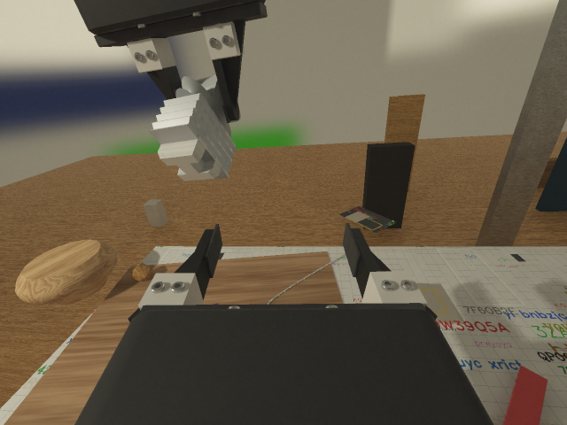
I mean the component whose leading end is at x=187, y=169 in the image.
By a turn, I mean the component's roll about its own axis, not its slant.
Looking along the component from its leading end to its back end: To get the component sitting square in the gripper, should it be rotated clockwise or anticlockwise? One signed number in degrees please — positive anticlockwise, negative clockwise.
-7

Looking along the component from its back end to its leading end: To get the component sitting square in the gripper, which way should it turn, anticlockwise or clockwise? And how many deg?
anticlockwise, 7°

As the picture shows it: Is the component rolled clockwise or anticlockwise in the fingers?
anticlockwise
